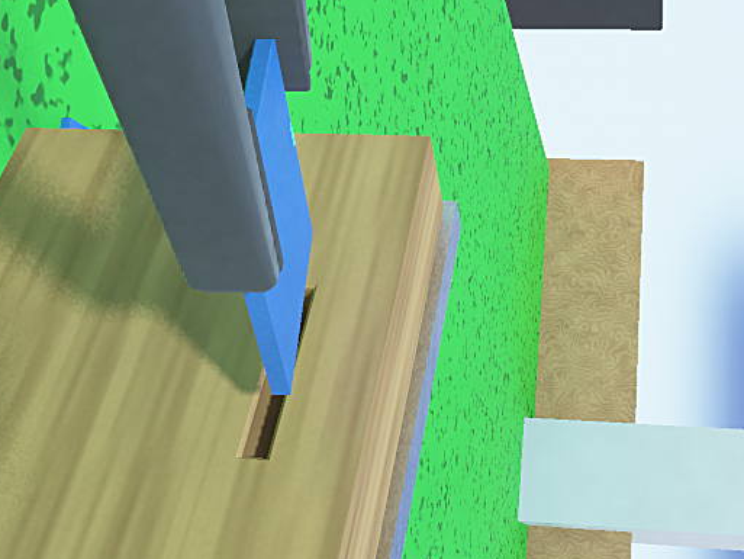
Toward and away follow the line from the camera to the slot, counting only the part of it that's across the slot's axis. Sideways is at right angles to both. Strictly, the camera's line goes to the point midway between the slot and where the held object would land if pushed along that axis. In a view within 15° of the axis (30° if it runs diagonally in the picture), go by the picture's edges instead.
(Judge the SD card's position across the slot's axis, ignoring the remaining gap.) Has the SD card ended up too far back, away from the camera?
Yes

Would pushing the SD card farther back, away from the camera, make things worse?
Yes

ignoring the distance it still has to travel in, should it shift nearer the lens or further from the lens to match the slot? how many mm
nearer the lens, 1.2 mm

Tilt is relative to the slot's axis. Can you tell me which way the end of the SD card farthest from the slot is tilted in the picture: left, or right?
Right

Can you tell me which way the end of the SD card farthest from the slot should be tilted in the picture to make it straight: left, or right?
Left

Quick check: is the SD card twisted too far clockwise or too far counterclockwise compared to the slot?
counterclockwise

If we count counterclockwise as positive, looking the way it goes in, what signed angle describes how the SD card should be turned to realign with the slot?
-6.7°

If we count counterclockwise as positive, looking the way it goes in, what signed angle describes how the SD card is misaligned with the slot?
6.7°

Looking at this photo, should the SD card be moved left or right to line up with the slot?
It should be moved left.

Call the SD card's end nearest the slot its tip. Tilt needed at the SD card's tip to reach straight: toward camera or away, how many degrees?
Toward, 2.1°

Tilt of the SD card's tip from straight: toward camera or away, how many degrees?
Away, 2.1°
